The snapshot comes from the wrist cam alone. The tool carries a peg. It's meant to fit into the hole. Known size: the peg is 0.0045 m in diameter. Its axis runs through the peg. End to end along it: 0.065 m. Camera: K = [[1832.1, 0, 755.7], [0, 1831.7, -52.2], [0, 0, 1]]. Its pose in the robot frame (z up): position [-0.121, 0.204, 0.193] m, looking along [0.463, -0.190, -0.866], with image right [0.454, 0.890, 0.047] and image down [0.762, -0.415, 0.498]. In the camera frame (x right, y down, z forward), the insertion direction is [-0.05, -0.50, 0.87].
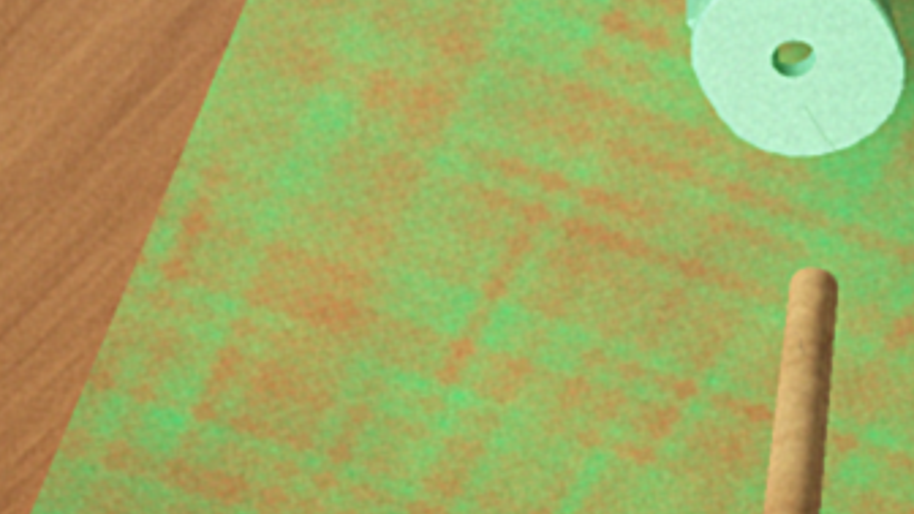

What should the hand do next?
Swing the peg's rear end 7.9 degrees to the right, pivoting on its tip. Shift the peg 0.5 mm to the right and 3.4 mm toward the viewer. Then guide it straight in.
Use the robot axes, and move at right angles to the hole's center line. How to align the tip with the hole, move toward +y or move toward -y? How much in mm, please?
1.7 mm +y
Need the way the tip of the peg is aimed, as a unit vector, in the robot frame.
[0.07, 0.12, -0.99]
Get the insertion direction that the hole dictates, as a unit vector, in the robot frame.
[0.00, 0.00, -1.00]
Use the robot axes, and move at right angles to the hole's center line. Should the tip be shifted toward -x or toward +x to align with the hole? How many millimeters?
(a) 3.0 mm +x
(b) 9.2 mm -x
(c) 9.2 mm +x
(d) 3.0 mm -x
d
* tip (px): [814, 286]
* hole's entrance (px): [793, 58]
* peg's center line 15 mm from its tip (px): [803, 398]
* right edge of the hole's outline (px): [815, 56]
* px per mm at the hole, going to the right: 9.2
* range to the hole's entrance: 19.9 cm
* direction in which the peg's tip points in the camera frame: [0.09, -0.49, 0.87]
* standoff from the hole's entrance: 33.5 mm
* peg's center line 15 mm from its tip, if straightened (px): [827, 400]
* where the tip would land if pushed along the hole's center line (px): [791, 85]
